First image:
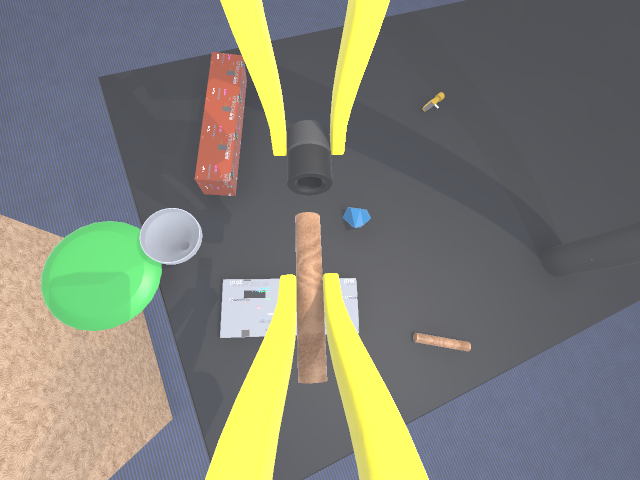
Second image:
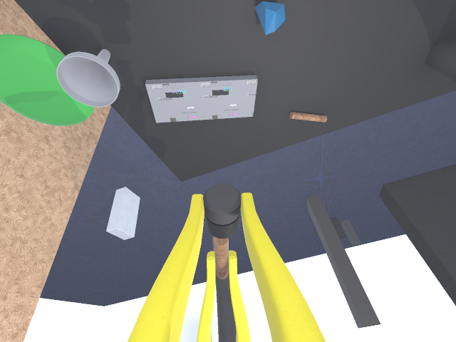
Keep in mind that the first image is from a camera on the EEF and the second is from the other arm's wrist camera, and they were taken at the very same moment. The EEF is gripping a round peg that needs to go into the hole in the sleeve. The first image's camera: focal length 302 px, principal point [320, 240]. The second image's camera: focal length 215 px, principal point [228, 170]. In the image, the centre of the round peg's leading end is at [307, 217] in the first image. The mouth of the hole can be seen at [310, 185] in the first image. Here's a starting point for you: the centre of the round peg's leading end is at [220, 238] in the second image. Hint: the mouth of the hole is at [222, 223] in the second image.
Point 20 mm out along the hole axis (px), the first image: [311, 221]
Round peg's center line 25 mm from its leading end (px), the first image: [309, 267]
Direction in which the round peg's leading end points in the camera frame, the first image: [-0.04, -0.95, 0.32]
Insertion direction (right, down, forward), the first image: [-0.04, -0.95, 0.32]
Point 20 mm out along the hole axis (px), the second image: [223, 237]
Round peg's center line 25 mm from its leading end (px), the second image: [221, 252]
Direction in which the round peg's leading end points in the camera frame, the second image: [0.00, -0.70, -0.71]
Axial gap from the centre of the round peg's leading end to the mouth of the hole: 18.3 mm
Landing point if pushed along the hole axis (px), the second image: [220, 225]
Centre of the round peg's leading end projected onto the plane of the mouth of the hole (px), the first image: [306, 183]
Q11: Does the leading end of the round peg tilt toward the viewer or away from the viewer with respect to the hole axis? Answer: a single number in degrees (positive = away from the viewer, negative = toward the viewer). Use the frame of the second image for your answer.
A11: 0
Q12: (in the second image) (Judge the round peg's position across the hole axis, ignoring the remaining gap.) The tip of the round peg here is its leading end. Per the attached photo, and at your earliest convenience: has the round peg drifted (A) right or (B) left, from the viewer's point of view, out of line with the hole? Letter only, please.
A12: B
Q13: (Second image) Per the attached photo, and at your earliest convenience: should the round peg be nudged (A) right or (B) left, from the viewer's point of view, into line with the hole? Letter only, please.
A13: A
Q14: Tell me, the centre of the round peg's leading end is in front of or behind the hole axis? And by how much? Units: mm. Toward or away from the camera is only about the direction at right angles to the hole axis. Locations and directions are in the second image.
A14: 1.5 mm in front
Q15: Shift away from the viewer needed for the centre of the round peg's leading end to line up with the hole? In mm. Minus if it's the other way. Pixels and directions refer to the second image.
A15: +1.5
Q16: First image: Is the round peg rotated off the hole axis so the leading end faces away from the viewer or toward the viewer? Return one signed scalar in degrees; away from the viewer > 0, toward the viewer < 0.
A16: 0
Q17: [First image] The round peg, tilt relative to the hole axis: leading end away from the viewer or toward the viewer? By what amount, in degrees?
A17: 0°
